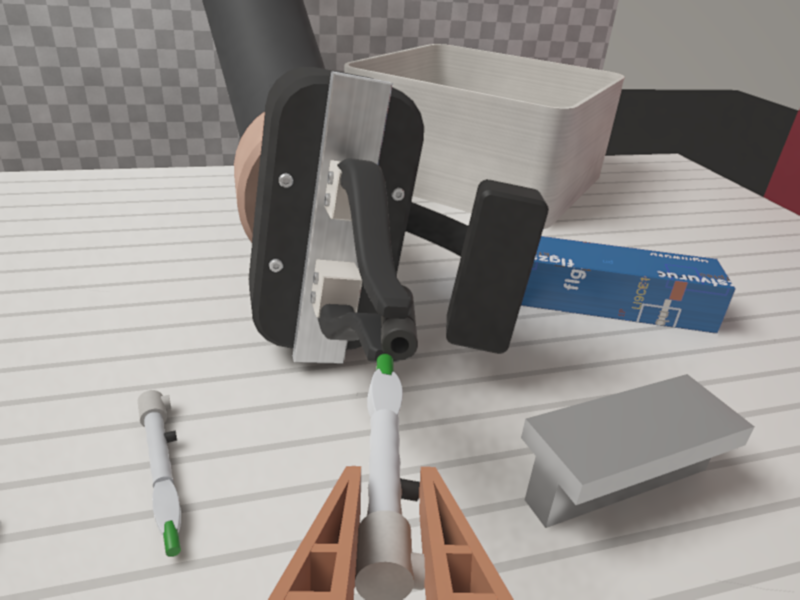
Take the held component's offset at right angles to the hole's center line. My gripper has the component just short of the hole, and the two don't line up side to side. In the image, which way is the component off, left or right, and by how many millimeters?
Left, 4 mm
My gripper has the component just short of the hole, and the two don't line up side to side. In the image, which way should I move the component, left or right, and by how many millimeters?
Right, 4 mm
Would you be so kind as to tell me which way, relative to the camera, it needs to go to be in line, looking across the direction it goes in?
Toward the camera
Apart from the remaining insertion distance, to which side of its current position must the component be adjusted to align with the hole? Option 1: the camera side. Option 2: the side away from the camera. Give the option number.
1
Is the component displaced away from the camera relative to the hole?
Yes
